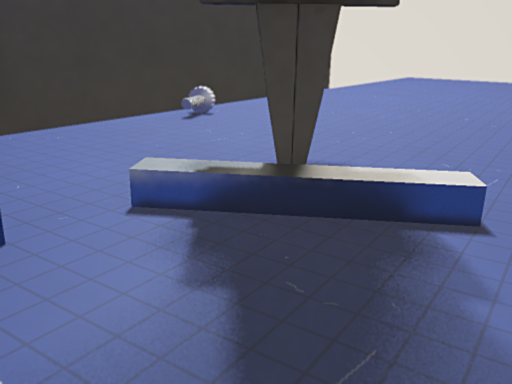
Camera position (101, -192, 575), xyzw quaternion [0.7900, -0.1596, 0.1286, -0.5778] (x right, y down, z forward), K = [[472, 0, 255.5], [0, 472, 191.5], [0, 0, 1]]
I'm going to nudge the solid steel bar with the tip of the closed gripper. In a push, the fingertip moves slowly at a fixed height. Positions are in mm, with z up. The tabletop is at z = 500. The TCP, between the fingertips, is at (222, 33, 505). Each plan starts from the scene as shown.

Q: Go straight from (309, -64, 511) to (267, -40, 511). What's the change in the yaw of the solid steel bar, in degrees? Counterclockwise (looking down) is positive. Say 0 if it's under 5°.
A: 0

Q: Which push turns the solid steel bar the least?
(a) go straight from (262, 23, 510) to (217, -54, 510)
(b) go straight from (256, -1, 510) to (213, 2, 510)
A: (b)

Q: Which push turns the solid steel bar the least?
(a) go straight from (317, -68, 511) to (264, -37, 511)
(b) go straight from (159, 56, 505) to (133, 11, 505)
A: (a)

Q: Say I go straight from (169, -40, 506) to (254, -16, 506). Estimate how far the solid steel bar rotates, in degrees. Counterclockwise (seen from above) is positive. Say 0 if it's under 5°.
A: 19

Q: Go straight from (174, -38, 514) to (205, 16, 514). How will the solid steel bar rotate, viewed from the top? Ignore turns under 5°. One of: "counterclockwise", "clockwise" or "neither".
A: clockwise

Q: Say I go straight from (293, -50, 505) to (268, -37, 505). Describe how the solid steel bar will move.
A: It slides along with almost no turn.

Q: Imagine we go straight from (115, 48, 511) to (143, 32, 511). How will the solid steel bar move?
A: It slides along with almost no turn.

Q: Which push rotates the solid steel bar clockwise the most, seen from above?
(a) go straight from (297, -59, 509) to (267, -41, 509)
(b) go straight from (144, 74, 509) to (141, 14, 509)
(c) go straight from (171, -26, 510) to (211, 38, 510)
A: (c)

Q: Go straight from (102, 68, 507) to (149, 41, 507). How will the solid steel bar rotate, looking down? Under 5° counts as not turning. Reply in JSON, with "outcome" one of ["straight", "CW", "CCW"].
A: {"outcome": "straight"}
